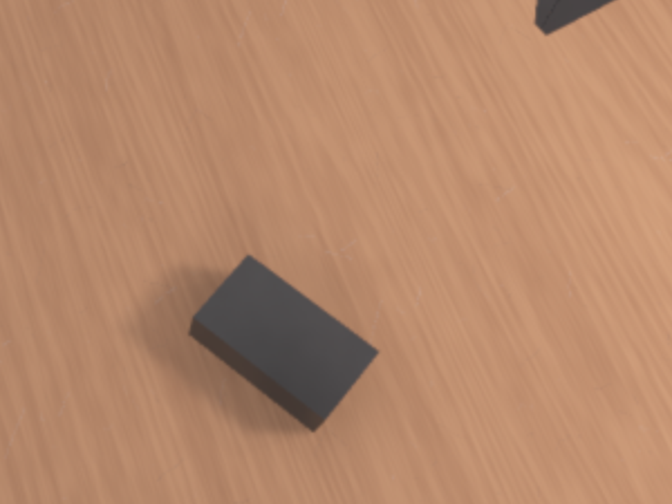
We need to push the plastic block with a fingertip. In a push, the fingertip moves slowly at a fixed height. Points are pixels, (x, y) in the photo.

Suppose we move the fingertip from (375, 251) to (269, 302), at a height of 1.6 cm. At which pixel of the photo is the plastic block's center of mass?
(280, 342)

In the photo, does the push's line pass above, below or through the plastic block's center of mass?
Above it

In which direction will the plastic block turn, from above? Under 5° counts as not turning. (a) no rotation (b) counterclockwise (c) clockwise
b
